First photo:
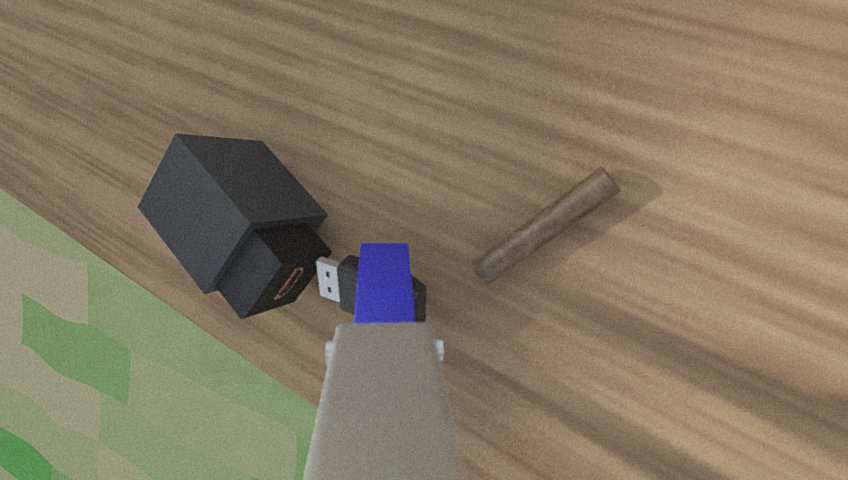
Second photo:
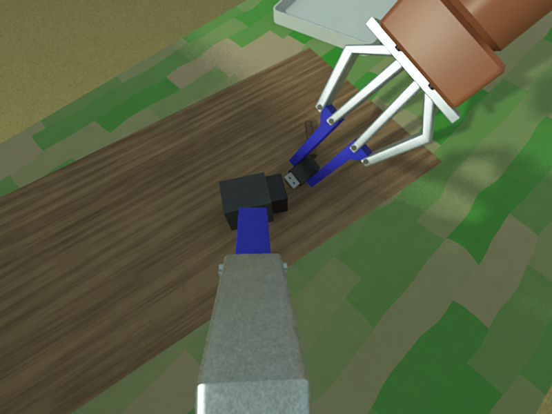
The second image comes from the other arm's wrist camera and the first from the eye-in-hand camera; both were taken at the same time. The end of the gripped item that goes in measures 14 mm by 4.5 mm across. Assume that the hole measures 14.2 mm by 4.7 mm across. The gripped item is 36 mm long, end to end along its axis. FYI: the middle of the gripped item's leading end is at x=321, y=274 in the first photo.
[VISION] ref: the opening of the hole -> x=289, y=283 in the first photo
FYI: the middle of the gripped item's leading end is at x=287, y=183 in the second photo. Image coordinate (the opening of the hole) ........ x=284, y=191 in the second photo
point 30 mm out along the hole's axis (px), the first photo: x=347, y=352
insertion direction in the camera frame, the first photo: [-0.67, -0.70, 0.25]
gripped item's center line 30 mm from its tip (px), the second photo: x=310, y=166
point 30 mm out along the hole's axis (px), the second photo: x=315, y=184
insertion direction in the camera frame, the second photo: [-0.97, 0.21, -0.06]
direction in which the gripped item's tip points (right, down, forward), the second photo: [-0.74, 0.59, -0.32]
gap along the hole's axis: 6 mm
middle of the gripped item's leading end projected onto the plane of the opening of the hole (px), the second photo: x=282, y=184
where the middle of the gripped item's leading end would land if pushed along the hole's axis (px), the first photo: x=311, y=262

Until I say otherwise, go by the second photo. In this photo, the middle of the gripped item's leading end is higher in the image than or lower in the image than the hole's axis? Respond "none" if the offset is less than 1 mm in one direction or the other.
higher

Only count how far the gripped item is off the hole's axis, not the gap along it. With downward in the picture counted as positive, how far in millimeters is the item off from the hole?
-6 mm

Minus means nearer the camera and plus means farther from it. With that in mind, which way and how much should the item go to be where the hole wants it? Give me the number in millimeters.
-8 mm

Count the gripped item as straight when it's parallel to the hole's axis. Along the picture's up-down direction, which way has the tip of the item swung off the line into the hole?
Downward

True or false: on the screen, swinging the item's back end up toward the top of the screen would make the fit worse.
True

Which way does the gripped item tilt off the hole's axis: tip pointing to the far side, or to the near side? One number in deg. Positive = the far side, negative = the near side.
-19

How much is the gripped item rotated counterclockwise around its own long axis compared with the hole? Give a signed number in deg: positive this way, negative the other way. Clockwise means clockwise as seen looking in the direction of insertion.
22
